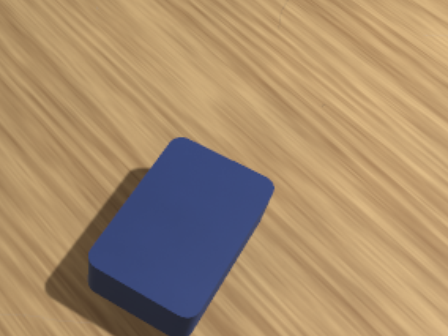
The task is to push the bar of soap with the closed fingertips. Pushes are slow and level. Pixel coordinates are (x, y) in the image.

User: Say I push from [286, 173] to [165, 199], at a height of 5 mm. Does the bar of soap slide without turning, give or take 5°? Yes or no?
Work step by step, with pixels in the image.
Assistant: In the image, it goes mostly left.
The center of mass is at [180, 234]. Projected to the push's height, it's at [178, 242].
The push's line passes above the center of mass.
Pushing left, above the center of mass, turns it counterclockwise.
Answer: No
